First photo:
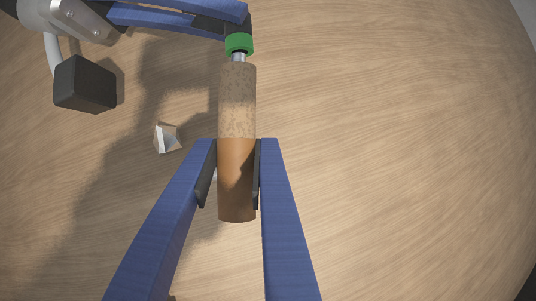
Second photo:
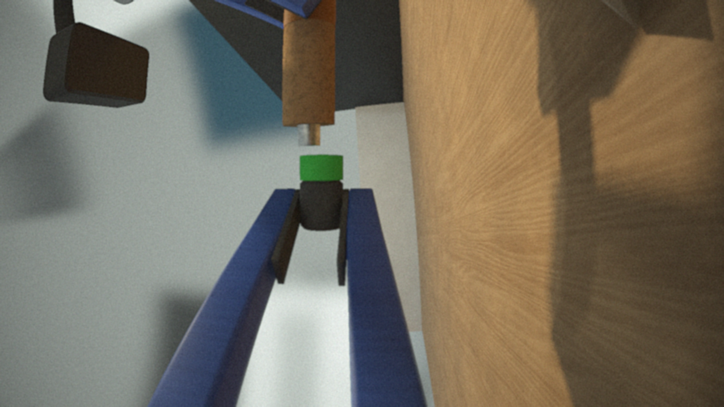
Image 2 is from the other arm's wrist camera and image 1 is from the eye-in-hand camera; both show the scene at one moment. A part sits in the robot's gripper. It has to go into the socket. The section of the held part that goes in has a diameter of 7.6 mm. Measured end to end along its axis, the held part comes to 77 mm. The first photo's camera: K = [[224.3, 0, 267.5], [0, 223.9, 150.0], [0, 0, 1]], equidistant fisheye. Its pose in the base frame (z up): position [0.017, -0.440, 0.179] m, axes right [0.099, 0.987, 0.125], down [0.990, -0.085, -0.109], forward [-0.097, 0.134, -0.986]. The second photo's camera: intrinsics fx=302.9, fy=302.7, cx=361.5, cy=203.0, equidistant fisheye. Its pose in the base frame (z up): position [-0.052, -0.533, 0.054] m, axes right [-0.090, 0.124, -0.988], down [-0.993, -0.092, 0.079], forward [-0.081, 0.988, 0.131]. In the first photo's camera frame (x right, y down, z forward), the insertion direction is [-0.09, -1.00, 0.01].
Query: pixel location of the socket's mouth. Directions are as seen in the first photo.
[239, 52]
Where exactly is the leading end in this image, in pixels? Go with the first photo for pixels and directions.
[238, 55]
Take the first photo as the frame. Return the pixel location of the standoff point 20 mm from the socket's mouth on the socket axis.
[241, 89]
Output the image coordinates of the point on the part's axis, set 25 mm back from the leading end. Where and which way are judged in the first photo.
[236, 104]
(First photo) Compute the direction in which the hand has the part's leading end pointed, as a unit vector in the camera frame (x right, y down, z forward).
[0.00, -1.00, 0.02]
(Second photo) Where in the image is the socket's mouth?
[321, 155]
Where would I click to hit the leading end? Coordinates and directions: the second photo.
[309, 145]
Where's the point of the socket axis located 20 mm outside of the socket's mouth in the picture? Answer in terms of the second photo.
[322, 97]
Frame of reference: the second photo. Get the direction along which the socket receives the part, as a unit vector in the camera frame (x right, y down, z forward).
[0.00, 1.00, 0.09]
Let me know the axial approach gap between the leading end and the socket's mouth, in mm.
3.4
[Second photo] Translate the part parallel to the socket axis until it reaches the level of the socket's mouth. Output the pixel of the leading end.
[309, 156]
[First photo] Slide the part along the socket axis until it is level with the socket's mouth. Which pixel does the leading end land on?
[238, 49]
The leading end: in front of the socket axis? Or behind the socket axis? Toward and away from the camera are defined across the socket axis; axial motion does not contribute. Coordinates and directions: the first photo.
In front
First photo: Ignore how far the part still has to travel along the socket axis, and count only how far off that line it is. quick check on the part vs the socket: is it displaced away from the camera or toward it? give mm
toward the camera, 4.1 mm
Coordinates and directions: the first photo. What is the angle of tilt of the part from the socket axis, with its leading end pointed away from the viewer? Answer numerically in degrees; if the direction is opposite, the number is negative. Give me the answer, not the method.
0.2
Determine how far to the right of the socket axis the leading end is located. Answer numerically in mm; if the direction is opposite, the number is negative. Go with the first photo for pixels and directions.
-0.5
